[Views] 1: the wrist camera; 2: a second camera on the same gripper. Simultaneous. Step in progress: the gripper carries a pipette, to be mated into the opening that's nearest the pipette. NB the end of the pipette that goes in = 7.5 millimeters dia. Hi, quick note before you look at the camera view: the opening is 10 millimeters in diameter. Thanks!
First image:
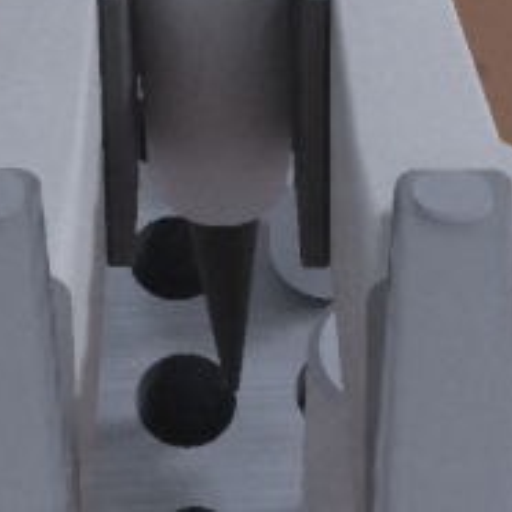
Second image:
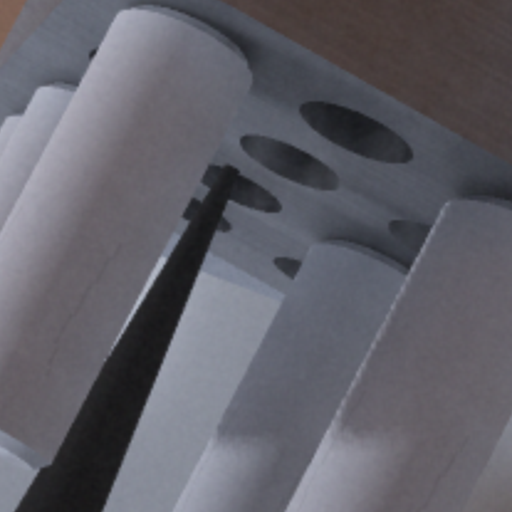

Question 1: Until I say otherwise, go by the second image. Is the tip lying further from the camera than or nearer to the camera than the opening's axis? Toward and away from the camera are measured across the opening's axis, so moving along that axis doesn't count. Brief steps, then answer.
The second image: tip at (232, 168), opening at (290, 162)
The first image: tip at (232, 386), opening at (185, 399)
Let g be the gap along the axis, d the offset away from the second image's camera, and s the offset to the right in the second image
s ≈ -4.4 mm
In the second image it looks 2.6 mm out along the axis: 0.96 g + 0.29 d = 2.6
In the first image it looks 1.1 mm out along the axis: 0.46 g + 0.86 d - 0.21 s = 1.1
Solving: g = 3.2 mm, d = -1.5 mm
Answer: Nearer
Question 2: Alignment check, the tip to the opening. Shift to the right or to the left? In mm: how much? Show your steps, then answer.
Tip at (232, 168), opening at (290, 162)
Gap along the axis ≈ 3.2 mm
Pushed straight in, it lands at (248, 137)
Its miss has a component of 48.7 px to the left
Scale that way ≈ 11.18 px/mm
Offset = 48.7 / 11.18 = 4.4 mm
Answer: 4.4 mm right
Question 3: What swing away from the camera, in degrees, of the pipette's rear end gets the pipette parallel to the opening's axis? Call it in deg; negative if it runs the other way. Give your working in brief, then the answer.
If it were straight, the pipette would be seen about 74° from end-on
It's seen about 74° from end-on
Its rear end leans 74 - 74 = 0°
Answer: 0
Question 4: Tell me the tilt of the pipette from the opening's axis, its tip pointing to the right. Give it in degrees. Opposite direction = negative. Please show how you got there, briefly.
Tip at (232, 168)
30 mm back along its center line: (84, 464)
If it were straight, that would be at (77, 460)
The difference has a component of 6.9 px to the right
At about 11.33 px/mm, that's 6.9 / 11.33 = 0.6 mm
Its rear end leans asin(0.6 / 30) = 1° that way, so its tip points to the left
Answer: -1
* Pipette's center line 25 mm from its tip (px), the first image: (225, 249)
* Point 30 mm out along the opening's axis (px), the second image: (137, 453)
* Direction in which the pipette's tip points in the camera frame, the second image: [0.46, -0.89, 0.07]
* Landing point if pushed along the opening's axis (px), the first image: (232, 402)
